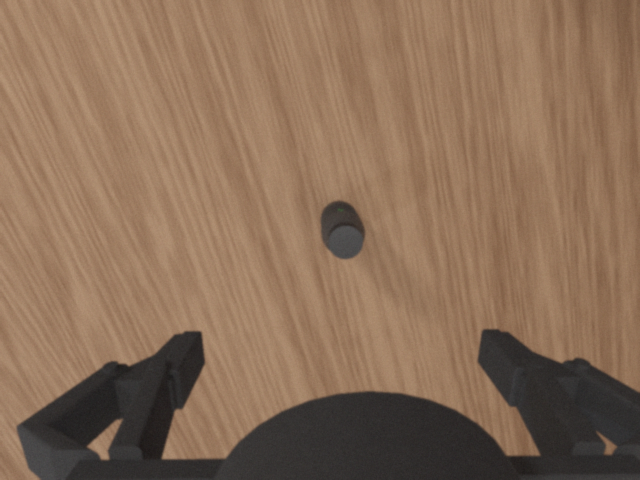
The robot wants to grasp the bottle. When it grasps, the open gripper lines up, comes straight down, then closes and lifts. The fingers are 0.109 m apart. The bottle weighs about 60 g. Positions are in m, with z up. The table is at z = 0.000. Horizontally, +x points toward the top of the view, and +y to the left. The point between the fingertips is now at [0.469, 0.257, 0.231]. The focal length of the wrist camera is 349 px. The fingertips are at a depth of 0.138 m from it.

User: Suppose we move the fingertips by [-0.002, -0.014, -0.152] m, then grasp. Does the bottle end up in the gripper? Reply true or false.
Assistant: true

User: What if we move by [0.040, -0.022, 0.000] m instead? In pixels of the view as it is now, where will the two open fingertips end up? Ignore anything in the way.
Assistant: [255, 250] and [553, 249]

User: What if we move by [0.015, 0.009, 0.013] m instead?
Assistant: [161, 332] and [474, 330]

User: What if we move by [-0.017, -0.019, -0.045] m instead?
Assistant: [268, 326] and [472, 325]

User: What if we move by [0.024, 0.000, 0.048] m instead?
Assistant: [134, 375] and [577, 371]
